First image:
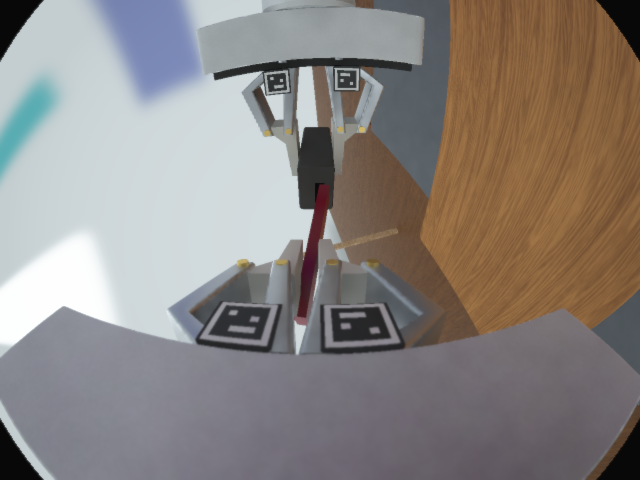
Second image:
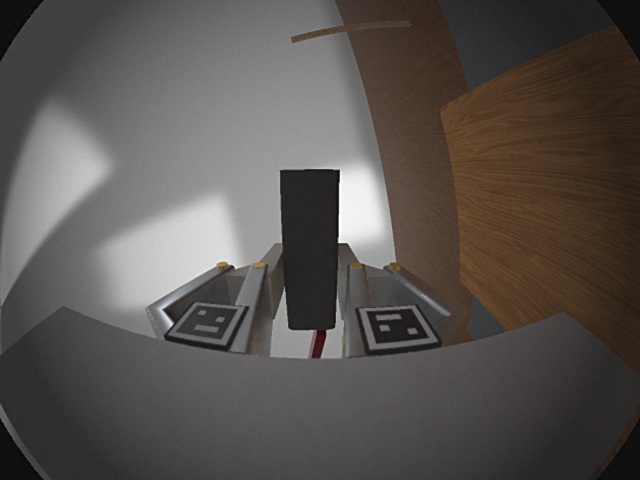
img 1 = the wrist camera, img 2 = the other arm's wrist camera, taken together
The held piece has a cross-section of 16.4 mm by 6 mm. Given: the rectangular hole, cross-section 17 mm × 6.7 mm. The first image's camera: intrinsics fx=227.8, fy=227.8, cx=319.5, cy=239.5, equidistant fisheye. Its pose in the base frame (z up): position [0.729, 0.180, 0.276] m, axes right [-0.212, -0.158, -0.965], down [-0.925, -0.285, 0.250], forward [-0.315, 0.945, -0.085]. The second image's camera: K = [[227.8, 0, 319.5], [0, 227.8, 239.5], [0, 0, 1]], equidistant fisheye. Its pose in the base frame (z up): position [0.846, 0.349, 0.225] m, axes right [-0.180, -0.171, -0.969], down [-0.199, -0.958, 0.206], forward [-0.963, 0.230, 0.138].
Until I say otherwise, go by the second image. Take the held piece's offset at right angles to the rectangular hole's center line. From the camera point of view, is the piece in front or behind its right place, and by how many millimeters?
In front, 6 mm
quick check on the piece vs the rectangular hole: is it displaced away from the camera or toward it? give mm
toward the camera, 6 mm
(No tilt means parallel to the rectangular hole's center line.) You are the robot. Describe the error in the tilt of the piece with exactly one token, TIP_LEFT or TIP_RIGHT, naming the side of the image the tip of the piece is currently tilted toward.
TIP_RIGHT
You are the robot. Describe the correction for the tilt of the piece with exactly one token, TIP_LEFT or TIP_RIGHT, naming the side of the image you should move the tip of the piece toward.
TIP_LEFT
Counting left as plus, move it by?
3 mm
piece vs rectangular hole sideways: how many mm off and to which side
3 mm, right
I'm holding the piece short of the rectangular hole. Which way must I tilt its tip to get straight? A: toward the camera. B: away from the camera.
B
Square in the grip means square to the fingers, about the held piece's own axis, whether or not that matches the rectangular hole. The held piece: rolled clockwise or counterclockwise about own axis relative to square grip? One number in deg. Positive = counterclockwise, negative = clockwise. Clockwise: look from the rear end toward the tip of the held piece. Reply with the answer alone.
2
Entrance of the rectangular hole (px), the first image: [319, 193]
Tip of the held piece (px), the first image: [324, 193]
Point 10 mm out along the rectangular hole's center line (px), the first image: [319, 201]
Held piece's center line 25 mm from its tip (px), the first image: [319, 222]
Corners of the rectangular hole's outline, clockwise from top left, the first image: [315, 183], [324, 183], [324, 202], [315, 202]
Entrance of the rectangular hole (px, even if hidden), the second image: [316, 307]
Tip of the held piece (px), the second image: [321, 325]
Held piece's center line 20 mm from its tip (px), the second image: [316, 345]
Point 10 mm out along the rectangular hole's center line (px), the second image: [316, 320]
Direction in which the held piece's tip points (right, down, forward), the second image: [0.15, -0.90, -0.41]
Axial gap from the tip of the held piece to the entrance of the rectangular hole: 9 mm
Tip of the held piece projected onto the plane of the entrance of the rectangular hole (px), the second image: [321, 313]
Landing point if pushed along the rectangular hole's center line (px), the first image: [324, 186]
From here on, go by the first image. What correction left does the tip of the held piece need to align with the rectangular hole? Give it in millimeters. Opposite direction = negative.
3
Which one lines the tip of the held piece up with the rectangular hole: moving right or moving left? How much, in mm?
3 mm left
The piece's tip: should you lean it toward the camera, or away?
away
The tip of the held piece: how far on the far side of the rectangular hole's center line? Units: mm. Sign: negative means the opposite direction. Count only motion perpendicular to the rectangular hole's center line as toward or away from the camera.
-6
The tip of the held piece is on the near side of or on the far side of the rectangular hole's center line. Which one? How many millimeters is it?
6 mm to the near side
